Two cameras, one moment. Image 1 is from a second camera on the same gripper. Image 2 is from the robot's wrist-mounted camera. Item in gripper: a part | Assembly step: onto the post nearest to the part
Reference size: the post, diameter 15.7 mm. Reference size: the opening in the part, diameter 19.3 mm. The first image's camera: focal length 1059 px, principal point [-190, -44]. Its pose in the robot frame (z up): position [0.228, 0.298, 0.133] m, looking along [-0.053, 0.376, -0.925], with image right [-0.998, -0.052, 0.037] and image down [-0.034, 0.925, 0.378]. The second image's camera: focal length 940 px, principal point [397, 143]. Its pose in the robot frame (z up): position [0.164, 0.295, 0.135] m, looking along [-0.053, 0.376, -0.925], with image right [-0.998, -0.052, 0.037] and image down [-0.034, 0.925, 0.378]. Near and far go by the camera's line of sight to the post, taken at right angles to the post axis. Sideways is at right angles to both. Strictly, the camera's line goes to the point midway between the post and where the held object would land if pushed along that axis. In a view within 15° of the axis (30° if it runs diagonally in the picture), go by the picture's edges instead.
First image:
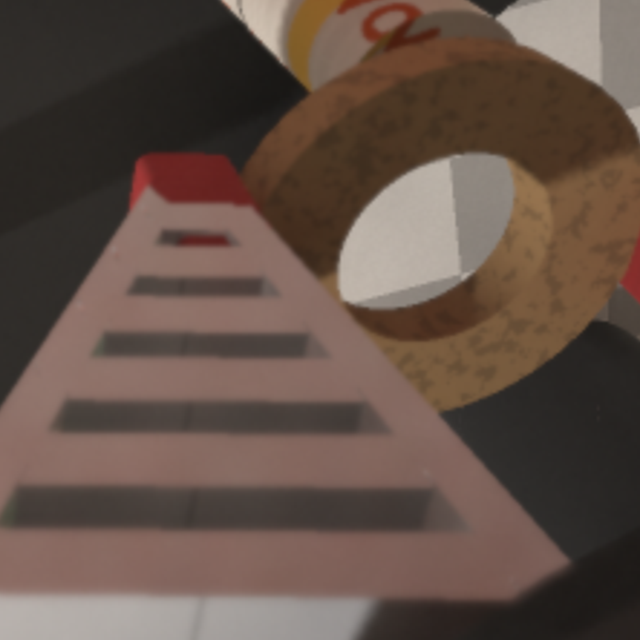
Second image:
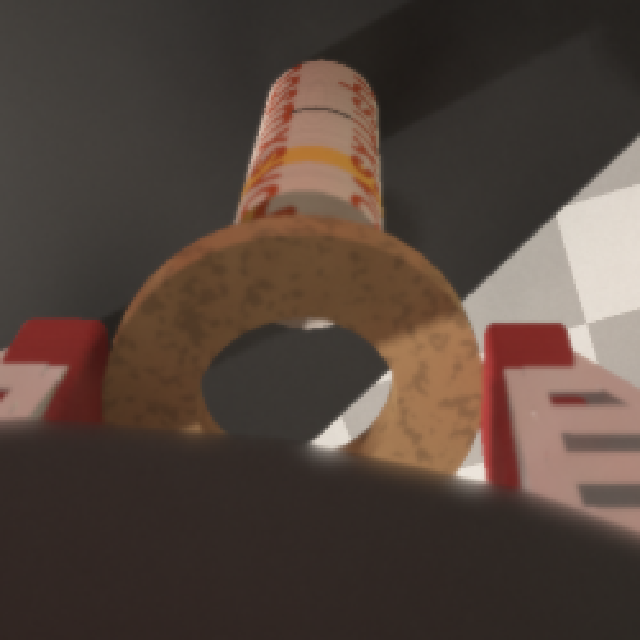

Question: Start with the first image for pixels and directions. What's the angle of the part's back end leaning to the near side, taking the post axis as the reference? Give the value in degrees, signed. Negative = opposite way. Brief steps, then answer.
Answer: Leading end at [411, 220]
10 mm back along its center line: [490, 291]
If it were straight, that would be at [481, 295]
The difference has a component of 3.1 px to the far side
At about 9.43 px/mm, that's 3.1 / 9.43 = 0.3 mm
Its back end leans asin(0.3 / 10) = 2° that way, so its leading end points to the near side
Answer: -2
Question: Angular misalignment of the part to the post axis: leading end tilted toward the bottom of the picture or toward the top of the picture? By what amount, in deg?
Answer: 4° down
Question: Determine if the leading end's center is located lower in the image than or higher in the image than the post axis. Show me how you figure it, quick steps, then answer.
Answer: Leading end at [411, 220], post at [433, 89]
Gap along the axis ≈ 3.1 mm
Pushed straight on, it lands at [393, 200]
Its miss has a component of 109.2 px toward the bottom of the picture
Scale that way ≈ 11.51 px/mm
Offset = 109.2 / 11.51 = 9.5 mm
Answer: lower
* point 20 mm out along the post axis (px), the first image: [597, 228]
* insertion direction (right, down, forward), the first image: [-0.04, -0.38, 0.92]
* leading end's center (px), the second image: [297, 378]
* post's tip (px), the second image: [306, 261]
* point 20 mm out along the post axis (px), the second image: [292, 385]
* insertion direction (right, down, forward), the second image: [-0.04, -0.38, 0.92]
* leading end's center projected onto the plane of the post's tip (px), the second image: [299, 360]
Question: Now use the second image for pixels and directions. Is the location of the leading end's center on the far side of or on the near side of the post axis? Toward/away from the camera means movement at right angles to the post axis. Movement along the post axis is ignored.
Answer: far side
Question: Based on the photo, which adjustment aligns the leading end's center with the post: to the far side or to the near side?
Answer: near side
